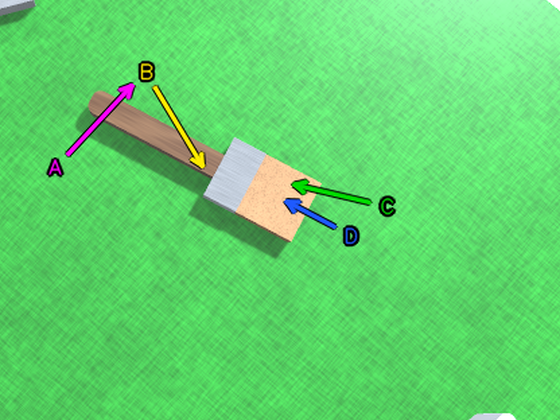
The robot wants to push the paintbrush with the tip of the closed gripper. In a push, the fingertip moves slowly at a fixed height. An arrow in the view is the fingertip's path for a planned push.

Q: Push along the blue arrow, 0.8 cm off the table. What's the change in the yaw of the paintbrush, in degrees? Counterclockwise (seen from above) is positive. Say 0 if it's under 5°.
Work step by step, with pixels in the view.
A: The push goes from (334, 226) to (287, 201).
In the view, it goes mostly left.
The center of mass is at (219, 168).
The push's line passes through the center of mass.
Pushing left, through the center of mass, slides it with almost no turn.
Answer: 0
